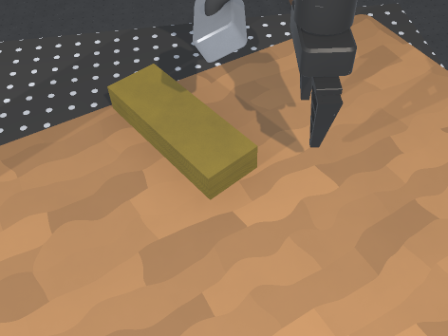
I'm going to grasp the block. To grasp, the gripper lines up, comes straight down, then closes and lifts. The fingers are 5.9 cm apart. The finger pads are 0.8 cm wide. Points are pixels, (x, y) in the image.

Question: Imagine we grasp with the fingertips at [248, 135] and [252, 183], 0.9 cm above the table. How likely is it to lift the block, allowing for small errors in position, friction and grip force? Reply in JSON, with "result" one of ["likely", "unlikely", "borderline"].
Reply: {"result": "unlikely"}
